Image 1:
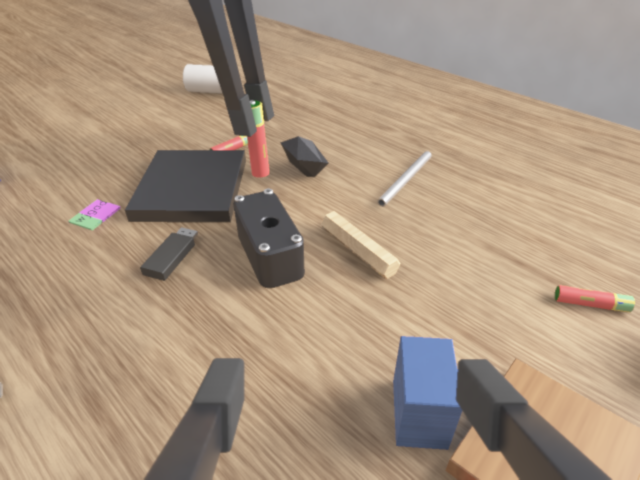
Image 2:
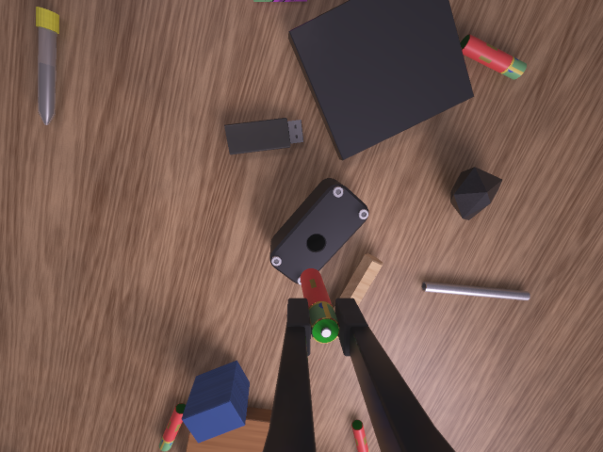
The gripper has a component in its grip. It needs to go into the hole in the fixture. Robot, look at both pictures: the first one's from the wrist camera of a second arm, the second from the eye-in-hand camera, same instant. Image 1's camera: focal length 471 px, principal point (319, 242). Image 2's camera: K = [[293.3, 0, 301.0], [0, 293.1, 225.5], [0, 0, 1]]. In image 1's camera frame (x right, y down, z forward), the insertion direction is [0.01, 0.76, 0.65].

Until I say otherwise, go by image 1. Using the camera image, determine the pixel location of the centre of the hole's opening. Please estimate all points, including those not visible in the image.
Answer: (269, 221)
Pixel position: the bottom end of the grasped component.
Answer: (260, 173)
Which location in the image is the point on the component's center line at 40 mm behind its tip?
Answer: (252, 110)
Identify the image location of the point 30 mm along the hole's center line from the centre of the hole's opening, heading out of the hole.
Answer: (266, 184)
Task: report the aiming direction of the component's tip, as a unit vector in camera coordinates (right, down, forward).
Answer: [0.03, 0.77, 0.63]
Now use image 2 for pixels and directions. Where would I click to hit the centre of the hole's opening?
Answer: (316, 243)
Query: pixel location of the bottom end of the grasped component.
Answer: (310, 277)
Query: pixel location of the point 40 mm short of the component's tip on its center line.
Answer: (323, 324)
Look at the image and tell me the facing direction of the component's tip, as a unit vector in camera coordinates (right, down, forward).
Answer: [-0.09, -0.25, 0.96]
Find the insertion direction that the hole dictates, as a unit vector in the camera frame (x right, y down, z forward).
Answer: [-0.08, -0.28, 0.96]
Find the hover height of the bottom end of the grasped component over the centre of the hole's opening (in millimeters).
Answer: 44 mm
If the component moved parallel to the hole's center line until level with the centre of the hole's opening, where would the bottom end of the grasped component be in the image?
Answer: (303, 246)
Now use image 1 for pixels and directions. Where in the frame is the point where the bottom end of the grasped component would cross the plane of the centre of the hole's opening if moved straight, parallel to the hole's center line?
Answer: (266, 229)
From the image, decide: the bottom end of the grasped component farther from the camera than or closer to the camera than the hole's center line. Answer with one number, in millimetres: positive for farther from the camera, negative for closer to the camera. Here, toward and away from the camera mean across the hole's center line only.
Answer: -8
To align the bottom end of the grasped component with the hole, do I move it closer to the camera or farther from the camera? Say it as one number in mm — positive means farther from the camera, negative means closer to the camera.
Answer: 8
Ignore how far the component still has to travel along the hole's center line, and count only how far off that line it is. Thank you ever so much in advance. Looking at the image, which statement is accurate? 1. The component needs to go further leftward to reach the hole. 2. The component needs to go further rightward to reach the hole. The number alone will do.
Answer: 2
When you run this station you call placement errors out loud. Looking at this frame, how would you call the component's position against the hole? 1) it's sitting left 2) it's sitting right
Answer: 1
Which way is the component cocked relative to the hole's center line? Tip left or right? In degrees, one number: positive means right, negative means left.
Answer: 1.0
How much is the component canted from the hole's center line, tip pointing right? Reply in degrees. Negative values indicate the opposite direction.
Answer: 1.0
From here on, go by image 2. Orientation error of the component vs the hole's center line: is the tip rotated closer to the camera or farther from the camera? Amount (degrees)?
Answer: farther, 1.4 degrees
